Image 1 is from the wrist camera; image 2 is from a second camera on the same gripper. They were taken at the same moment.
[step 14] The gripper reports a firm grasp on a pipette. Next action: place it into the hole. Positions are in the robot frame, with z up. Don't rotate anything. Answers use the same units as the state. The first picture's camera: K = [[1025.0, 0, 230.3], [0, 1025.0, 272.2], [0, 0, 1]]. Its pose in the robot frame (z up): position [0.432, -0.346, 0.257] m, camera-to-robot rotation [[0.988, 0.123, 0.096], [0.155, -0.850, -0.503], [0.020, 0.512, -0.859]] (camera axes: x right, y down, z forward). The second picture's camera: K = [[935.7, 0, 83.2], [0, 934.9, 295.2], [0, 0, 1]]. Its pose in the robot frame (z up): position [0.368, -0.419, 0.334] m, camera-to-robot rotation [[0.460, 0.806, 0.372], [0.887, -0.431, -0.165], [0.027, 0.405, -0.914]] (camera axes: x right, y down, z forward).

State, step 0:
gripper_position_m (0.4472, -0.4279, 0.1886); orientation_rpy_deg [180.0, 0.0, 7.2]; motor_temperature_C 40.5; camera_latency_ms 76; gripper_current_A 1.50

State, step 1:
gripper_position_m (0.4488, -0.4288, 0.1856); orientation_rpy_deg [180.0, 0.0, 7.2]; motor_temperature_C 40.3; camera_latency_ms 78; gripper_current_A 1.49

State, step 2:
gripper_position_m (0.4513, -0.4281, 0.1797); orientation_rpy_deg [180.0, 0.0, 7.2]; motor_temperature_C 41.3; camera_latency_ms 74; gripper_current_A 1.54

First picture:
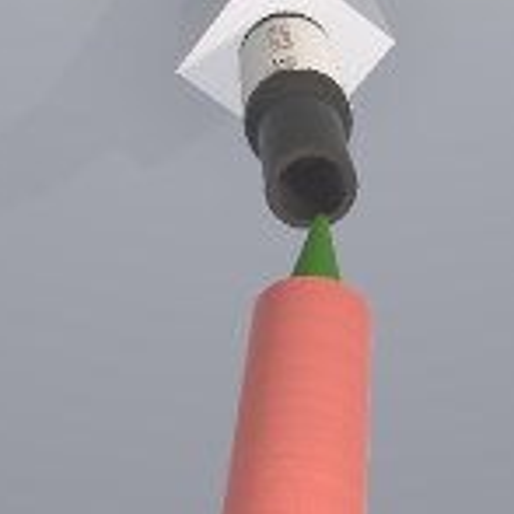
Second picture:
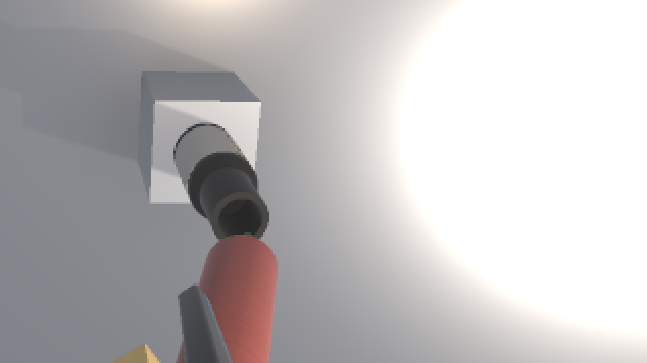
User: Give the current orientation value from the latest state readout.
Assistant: [180.0, 0.0, 7.2]
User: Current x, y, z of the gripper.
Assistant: (0.4513, -0.4281, 0.1797)
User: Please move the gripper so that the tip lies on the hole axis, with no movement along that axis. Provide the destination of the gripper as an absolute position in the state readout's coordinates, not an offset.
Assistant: (0.4506, -0.4278, 0.1797)
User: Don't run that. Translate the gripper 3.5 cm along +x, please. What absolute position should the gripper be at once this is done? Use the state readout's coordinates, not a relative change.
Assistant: (0.4863, -0.4281, 0.1797)
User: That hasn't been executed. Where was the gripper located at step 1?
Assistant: (0.4488, -0.4288, 0.1856)
